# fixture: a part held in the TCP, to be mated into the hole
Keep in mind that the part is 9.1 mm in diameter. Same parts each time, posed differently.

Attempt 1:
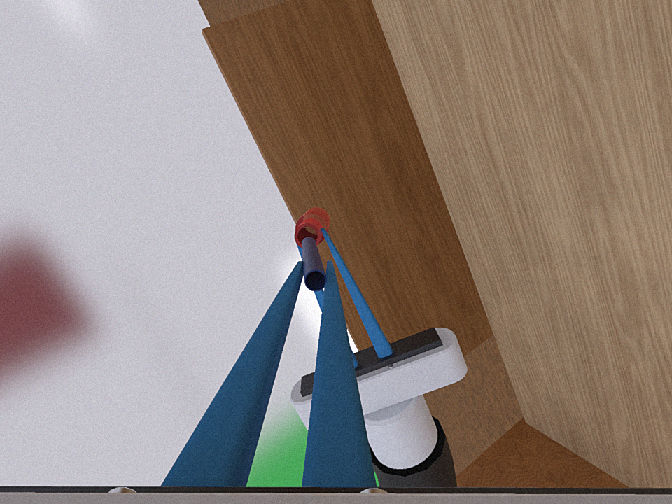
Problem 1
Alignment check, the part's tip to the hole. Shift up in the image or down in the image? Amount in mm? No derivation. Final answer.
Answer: Down, 0.6 mm
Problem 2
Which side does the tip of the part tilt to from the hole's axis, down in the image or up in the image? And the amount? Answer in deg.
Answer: Down, 1 degree
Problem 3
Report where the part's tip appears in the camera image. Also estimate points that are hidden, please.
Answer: (308, 244)
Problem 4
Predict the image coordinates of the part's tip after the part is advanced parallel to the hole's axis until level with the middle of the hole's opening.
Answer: (313, 235)
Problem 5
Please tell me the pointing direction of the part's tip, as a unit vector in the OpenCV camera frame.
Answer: [-0.10, -0.19, 0.98]

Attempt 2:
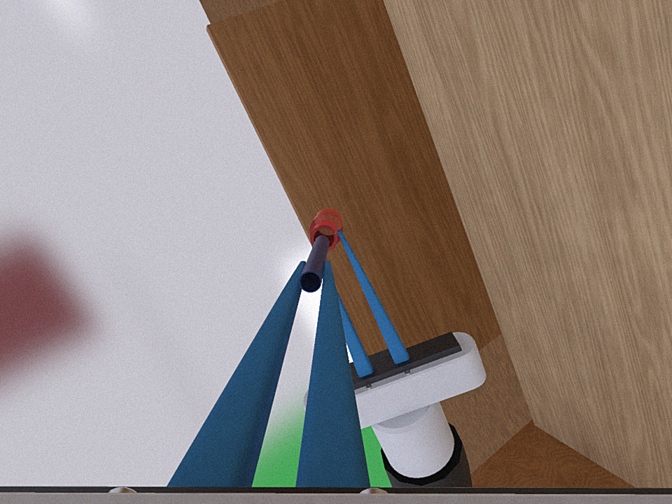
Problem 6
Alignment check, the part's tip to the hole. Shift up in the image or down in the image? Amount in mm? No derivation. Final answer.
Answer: Down, 1.4 mm
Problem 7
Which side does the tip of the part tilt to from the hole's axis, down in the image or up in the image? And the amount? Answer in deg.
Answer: 0 degrees
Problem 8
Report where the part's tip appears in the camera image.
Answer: (322, 242)
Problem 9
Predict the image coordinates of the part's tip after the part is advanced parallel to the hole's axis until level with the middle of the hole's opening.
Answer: (324, 236)
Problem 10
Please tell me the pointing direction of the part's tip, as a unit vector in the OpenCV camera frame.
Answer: [0.02, -0.20, 0.98]

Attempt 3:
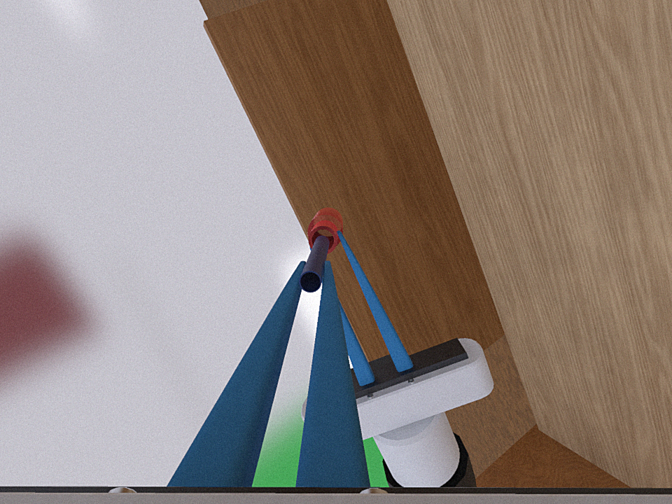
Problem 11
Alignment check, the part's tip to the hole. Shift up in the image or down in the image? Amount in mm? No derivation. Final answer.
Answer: 0.0 mm
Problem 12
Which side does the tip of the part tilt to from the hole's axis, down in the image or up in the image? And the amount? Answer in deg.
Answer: 0 degrees
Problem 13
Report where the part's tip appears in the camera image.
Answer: (322, 242)
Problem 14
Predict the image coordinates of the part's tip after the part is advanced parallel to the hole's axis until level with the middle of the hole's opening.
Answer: (322, 240)
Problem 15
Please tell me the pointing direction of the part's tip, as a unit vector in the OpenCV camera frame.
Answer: [0.02, -0.20, 0.98]

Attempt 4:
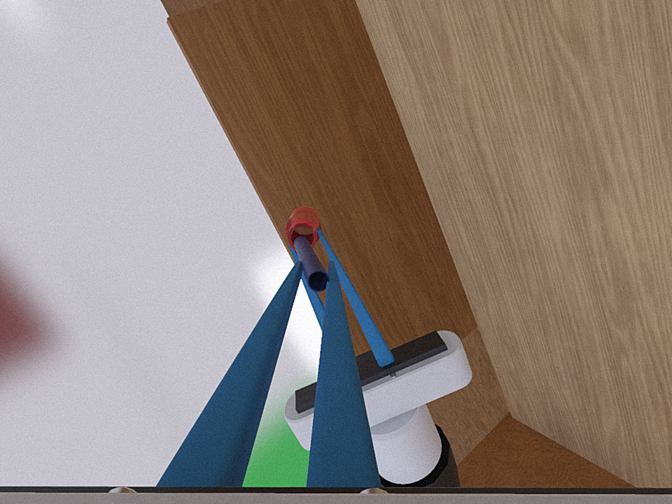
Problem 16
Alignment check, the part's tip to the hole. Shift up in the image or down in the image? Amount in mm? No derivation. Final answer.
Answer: Up, 2.4 mm
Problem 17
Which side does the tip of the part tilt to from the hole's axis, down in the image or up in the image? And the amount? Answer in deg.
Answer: 0 degrees
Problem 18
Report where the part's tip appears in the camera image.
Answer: (301, 243)
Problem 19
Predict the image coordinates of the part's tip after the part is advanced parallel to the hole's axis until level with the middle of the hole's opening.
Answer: (301, 241)
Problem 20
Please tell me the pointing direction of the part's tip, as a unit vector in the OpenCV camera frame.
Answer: [-0.17, -0.19, 0.97]

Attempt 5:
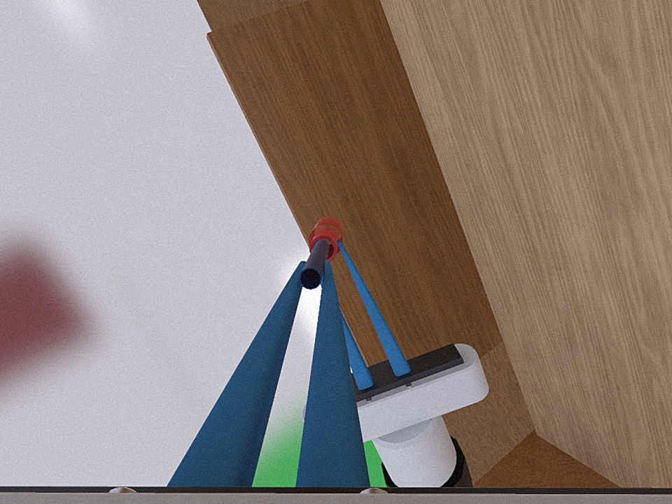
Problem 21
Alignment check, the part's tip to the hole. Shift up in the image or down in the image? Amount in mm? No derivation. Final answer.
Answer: Down, 5.1 mm
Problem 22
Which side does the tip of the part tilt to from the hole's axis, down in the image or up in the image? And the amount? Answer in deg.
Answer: Down, 2 degrees
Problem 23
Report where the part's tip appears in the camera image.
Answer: (322, 246)
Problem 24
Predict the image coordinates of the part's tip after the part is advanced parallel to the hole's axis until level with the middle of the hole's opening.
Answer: (323, 242)
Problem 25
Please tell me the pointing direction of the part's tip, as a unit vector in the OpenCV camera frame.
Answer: [0.02, -0.16, 0.99]

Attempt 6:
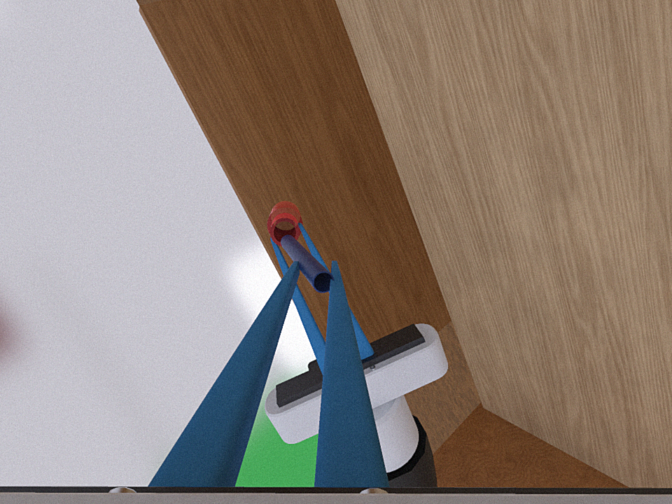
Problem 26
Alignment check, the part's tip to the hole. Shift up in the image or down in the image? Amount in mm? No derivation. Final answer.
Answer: Up, 4.3 mm
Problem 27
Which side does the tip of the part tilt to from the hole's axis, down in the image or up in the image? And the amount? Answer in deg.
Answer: 0 degrees
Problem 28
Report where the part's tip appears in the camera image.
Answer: (288, 242)
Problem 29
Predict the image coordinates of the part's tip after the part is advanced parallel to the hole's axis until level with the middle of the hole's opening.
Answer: (288, 238)
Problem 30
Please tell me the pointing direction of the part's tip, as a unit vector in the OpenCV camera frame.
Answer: [-0.28, -0.21, 0.94]

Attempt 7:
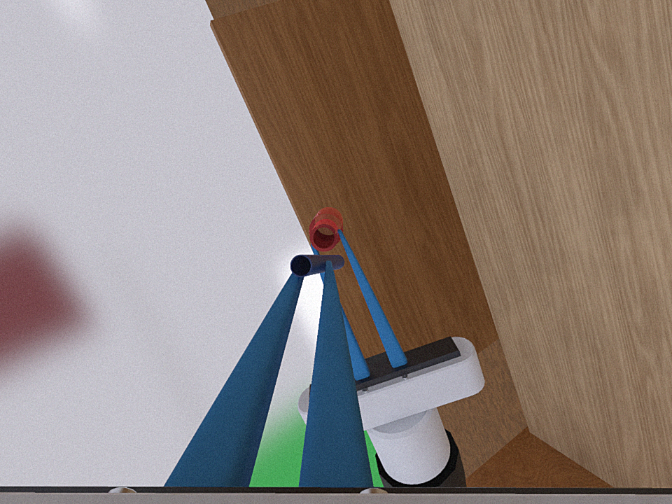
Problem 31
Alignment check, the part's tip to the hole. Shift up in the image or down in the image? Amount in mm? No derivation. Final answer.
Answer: Up, 12.1 mm
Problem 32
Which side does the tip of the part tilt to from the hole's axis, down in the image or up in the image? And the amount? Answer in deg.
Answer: Down, 12 degrees
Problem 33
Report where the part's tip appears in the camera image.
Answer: (337, 262)
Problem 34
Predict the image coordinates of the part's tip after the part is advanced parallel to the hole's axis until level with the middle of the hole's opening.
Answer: (337, 255)
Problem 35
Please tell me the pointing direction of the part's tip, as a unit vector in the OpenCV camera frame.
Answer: [0.17, 0.01, 0.99]

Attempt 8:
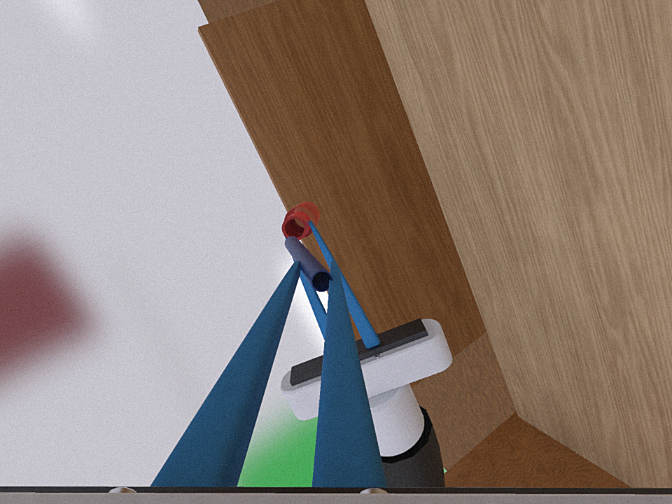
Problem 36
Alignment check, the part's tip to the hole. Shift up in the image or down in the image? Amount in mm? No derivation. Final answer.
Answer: Up, 3.0 mm
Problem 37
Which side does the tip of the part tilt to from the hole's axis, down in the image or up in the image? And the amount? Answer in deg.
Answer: 0 degrees
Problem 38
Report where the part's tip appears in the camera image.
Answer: (291, 243)
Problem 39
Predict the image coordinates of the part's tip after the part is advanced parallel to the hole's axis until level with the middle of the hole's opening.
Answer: (299, 232)
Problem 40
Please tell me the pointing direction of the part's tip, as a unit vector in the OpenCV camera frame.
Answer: [-0.25, -0.20, 0.95]
